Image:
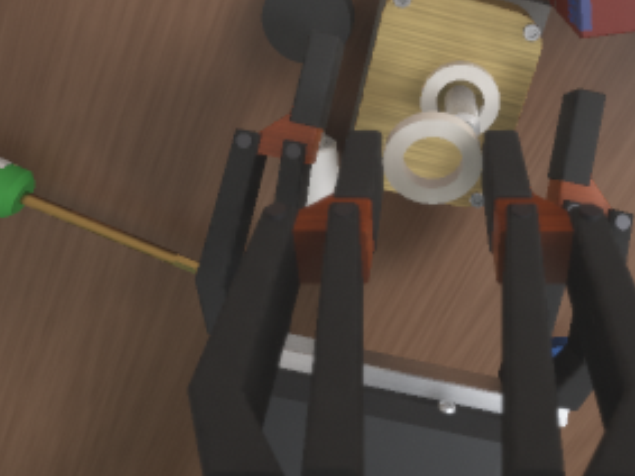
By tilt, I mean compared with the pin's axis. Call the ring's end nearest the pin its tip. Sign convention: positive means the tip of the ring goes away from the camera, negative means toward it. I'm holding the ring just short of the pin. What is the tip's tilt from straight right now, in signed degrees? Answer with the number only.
-7
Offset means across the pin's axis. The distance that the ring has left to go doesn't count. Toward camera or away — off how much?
1.3 mm toward the camera.
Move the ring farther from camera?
Yes
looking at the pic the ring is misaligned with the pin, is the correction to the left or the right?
to the right
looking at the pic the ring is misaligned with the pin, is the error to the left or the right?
to the left
